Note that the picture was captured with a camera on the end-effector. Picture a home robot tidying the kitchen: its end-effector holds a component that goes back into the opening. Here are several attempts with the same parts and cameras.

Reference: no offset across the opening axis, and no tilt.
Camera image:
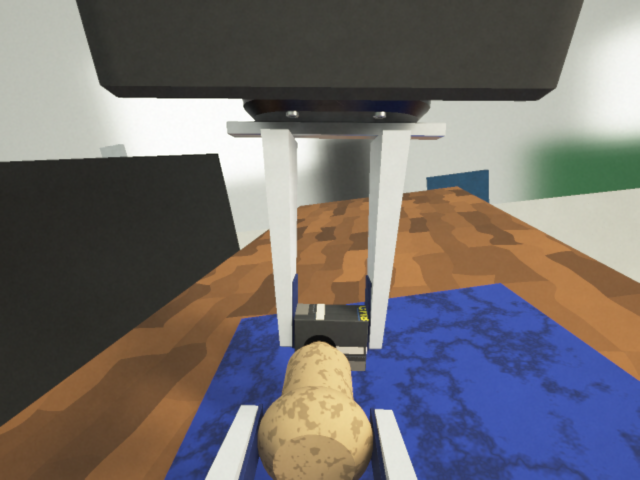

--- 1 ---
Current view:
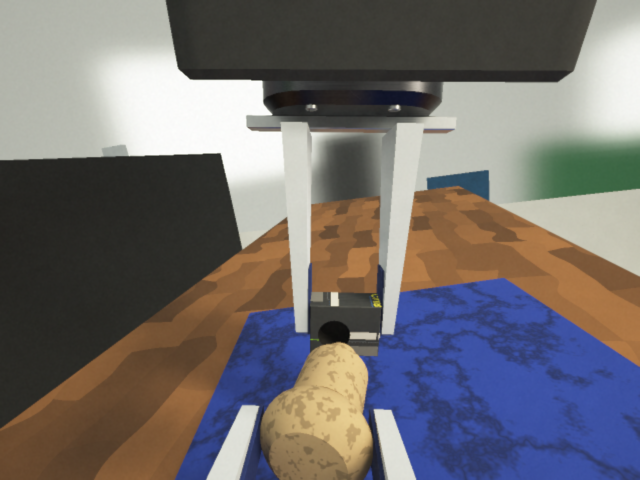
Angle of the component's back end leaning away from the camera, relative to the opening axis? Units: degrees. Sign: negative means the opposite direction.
0
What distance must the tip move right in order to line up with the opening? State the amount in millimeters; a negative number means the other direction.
-3
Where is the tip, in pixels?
(340, 356)
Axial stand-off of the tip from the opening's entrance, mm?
13 mm

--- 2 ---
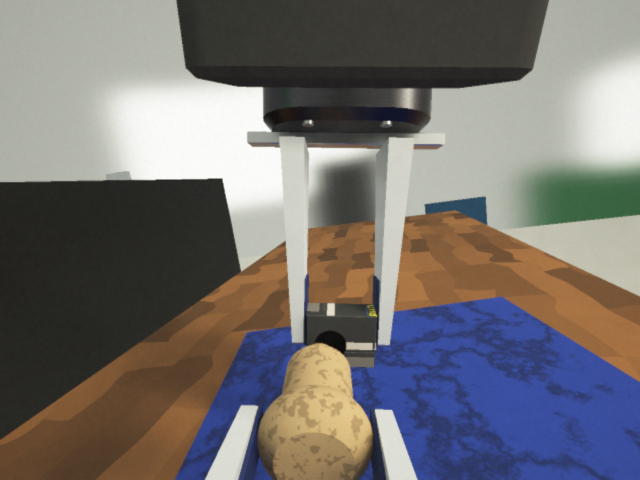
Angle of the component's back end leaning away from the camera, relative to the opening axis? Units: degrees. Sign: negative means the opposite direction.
3
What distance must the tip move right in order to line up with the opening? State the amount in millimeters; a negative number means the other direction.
5
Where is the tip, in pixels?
(319, 357)
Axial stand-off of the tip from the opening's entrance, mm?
11 mm

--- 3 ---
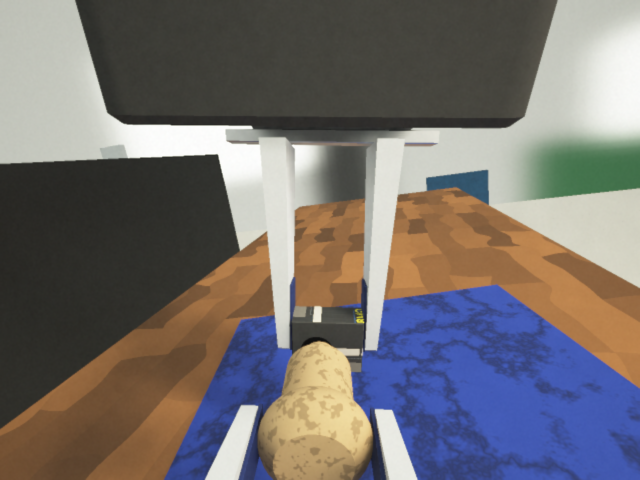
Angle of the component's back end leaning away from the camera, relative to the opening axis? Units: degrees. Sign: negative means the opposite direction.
0
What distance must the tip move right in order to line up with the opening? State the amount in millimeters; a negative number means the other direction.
-1
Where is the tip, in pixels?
(319, 355)
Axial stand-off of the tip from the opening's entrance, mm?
8 mm

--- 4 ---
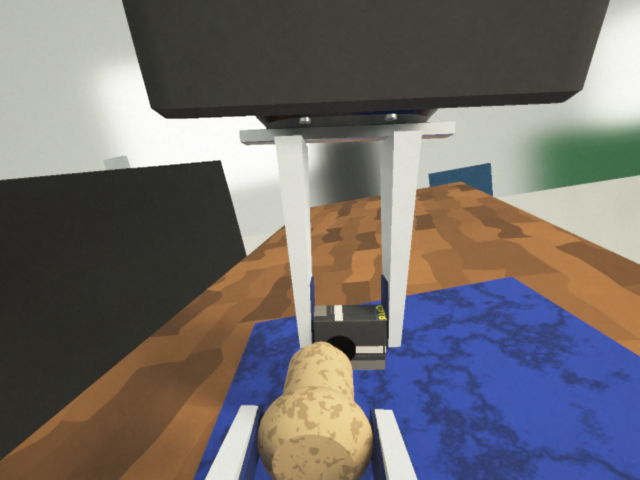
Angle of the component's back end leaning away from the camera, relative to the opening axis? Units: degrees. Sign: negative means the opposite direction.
0
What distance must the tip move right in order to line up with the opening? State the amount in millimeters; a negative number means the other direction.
9
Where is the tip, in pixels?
(321, 355)
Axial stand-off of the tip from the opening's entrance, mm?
7 mm

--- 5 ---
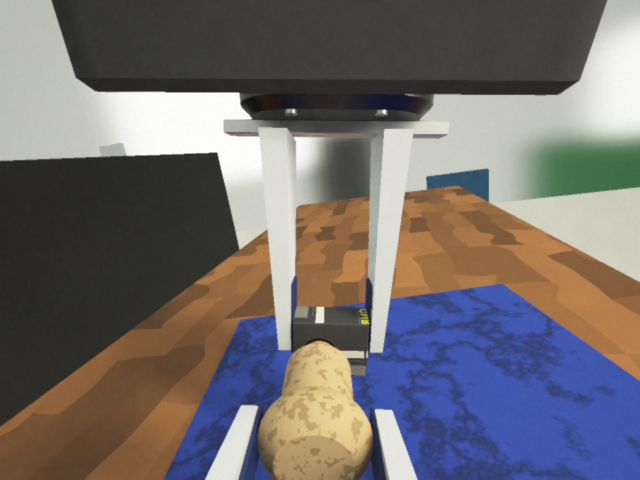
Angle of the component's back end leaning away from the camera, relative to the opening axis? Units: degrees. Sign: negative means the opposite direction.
0
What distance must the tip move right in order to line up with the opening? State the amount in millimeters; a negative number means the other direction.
0
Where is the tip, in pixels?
(319, 354)
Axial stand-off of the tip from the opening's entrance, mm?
1 mm

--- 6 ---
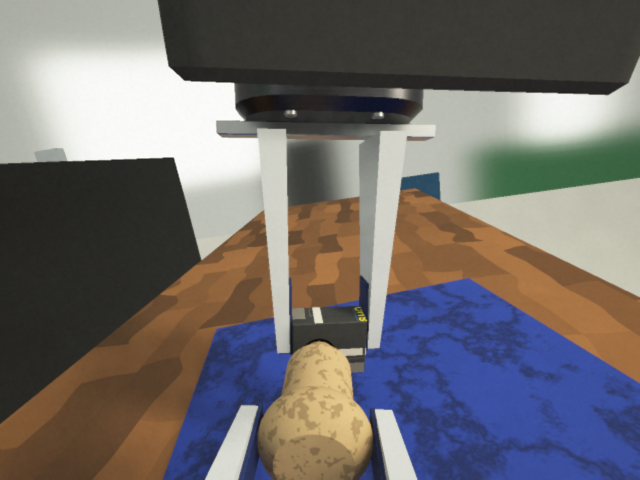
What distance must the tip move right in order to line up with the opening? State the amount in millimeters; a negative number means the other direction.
0
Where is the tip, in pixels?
(319, 355)
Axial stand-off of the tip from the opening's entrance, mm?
1 mm
